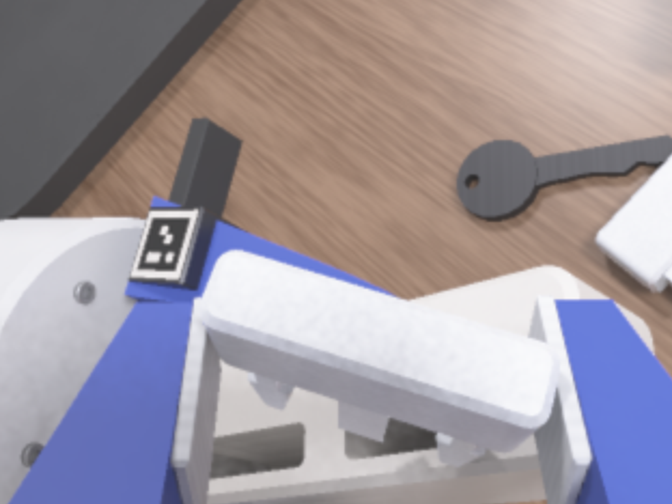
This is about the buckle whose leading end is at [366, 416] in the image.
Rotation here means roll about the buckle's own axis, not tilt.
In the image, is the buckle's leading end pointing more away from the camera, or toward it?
Away
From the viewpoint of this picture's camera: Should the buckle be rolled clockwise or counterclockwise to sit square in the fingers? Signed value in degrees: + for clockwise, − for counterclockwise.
-18
